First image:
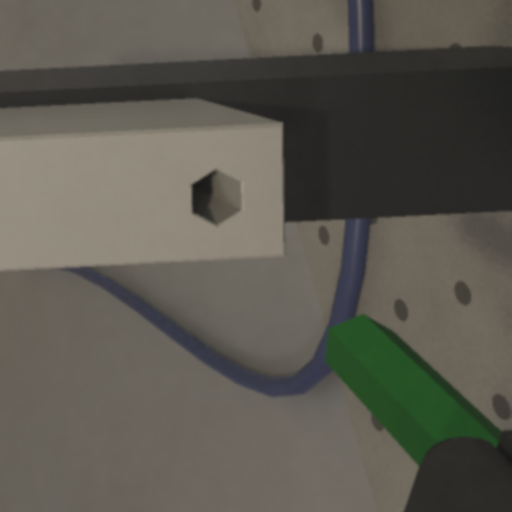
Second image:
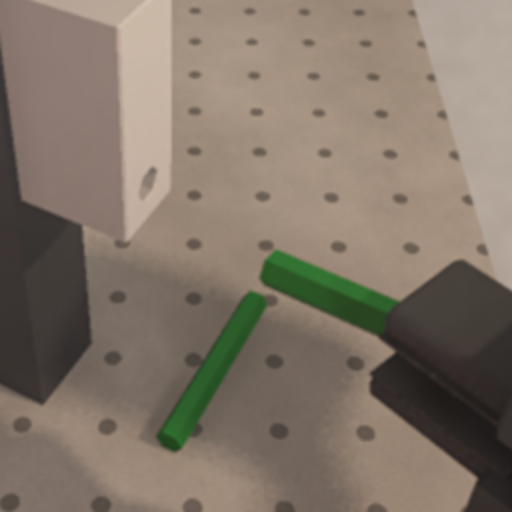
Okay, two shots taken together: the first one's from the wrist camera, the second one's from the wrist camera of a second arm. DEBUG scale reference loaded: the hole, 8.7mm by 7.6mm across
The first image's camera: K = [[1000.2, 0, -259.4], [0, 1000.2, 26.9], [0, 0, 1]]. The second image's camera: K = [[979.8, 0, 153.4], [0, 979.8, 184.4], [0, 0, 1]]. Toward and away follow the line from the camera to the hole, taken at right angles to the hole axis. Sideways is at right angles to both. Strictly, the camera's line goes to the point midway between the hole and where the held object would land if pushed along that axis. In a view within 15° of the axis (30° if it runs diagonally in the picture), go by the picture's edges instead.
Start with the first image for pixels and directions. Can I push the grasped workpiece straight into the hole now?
No. Tilt the grasped workpiece's back end 10 degrees up in the image, pivoting on its tip. Twist it 3 degrees counterclockwise, as seen from its back end. Move the grasped workpiece 8.4 mm up in the image and 5.1 mm toward the camera. Then push it straight in.
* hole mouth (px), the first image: (217, 197)
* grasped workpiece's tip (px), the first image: (358, 346)
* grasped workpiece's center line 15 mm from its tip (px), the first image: (430, 419)
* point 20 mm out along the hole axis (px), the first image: (289, 231)
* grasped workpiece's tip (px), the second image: (269, 267)
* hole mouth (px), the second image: (148, 184)
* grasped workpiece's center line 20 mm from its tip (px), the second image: (355, 304)
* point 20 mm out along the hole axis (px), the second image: (227, 214)
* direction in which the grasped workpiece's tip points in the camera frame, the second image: [-0.78, -0.33, 0.53]
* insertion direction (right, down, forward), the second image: [-0.87, -0.33, 0.37]
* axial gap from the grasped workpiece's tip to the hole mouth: 34.9 mm
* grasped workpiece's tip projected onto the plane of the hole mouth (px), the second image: (126, 210)
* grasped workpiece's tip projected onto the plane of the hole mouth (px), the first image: (219, 260)
